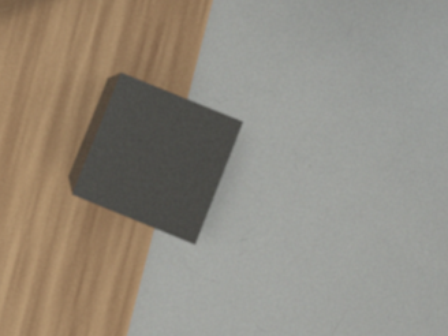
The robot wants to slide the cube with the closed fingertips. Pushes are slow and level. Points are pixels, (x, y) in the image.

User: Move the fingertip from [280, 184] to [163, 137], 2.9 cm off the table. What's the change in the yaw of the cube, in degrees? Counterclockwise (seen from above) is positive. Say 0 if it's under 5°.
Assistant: 37
